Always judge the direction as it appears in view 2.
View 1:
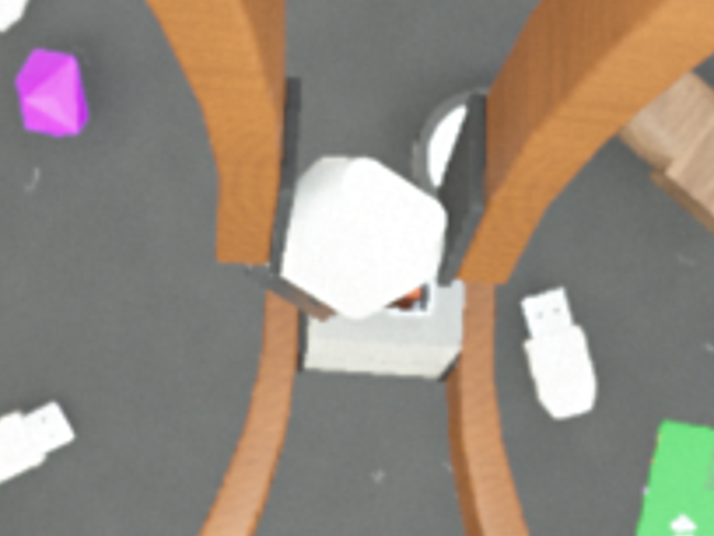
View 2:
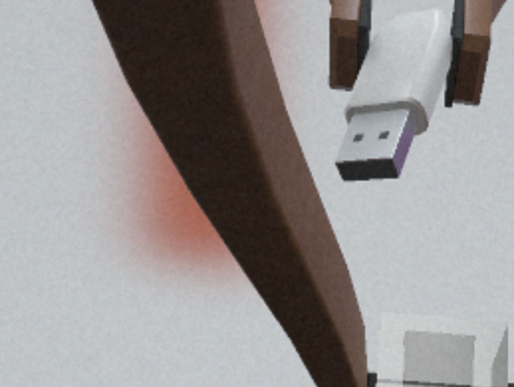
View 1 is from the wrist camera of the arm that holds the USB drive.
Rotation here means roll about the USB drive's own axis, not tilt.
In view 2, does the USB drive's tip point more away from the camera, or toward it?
toward
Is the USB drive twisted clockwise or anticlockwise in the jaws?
anticlockwise
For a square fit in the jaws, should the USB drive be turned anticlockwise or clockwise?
clockwise
